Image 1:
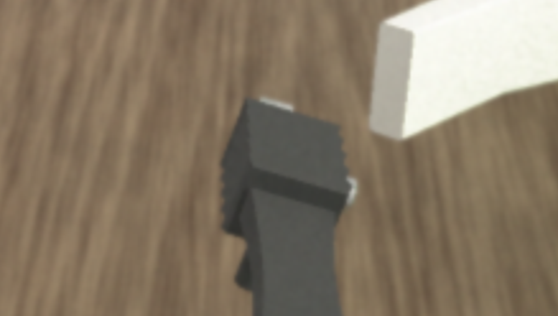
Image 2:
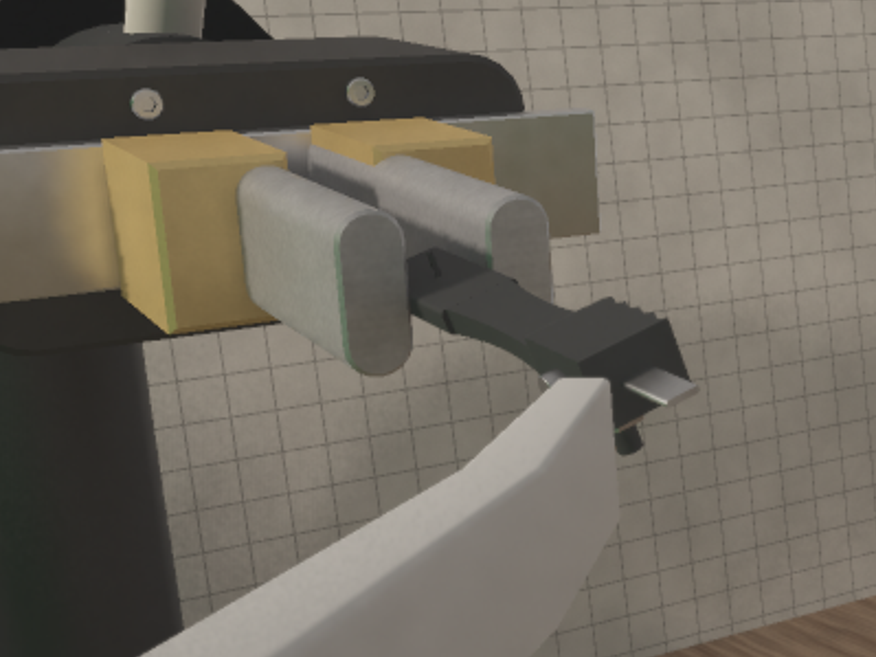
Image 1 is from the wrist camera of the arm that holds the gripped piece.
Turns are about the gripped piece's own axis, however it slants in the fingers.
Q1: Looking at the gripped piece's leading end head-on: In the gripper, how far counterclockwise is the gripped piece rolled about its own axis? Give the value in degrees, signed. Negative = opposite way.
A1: +17
